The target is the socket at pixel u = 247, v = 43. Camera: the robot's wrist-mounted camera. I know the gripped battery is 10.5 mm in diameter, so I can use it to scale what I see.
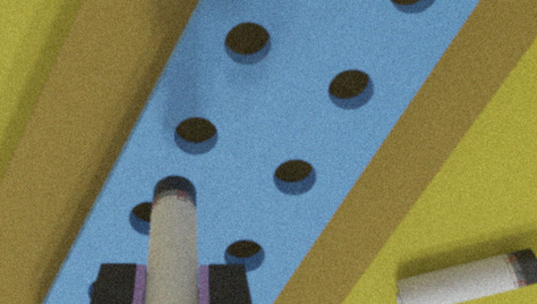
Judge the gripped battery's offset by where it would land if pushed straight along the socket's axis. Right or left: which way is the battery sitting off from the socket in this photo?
left

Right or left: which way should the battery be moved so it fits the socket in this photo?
right

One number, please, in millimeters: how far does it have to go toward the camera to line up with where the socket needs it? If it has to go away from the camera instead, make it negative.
+33.2 mm

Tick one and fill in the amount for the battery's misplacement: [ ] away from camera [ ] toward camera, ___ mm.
Away from camera, 33.2 mm

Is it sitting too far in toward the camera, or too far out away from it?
Too far out away from it
